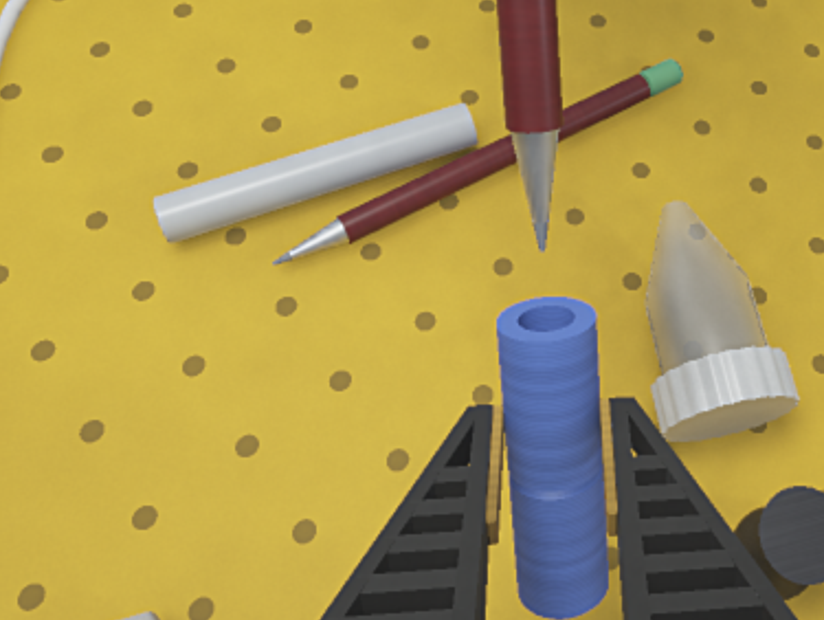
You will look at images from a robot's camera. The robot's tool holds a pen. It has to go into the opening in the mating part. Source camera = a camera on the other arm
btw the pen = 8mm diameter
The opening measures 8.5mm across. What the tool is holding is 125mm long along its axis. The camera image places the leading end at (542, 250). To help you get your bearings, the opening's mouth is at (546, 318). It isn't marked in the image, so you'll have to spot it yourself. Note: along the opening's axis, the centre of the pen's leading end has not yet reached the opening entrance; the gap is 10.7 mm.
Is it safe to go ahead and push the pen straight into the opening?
Yes. It's lined up and straight, so slide it straight in.
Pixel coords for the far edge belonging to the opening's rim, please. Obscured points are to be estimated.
(545, 305)
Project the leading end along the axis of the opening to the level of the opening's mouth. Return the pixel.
(546, 318)
